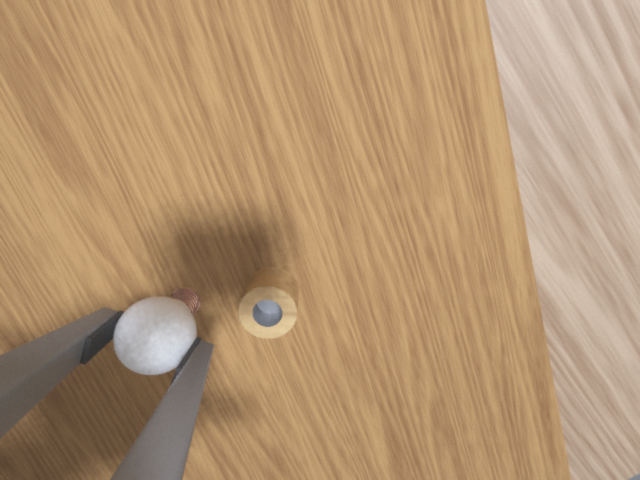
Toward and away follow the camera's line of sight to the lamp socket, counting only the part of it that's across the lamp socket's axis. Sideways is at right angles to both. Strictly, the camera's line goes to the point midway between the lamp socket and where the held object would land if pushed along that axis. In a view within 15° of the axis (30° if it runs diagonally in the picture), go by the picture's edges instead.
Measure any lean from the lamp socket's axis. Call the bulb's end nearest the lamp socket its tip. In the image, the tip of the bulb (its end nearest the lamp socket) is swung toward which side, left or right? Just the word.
right
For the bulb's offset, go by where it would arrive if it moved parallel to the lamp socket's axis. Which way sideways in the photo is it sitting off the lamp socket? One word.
left
